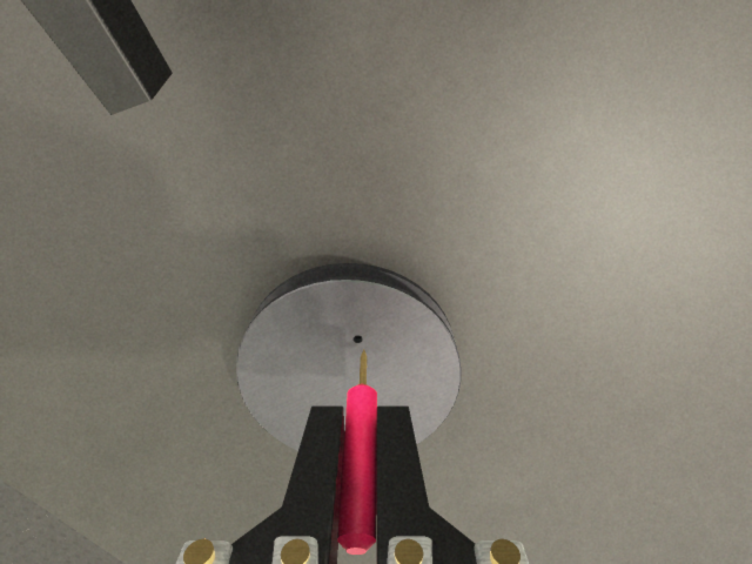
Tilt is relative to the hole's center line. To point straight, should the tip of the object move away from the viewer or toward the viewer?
away
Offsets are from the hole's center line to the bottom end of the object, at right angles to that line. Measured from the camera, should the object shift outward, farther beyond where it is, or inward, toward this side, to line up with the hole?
Inward
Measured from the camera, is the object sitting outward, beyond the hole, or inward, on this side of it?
Outward
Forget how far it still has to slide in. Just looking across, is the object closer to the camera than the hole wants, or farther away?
farther away
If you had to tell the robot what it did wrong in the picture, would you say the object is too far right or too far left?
I'd say it's too far right.
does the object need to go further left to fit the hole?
yes
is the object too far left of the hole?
no
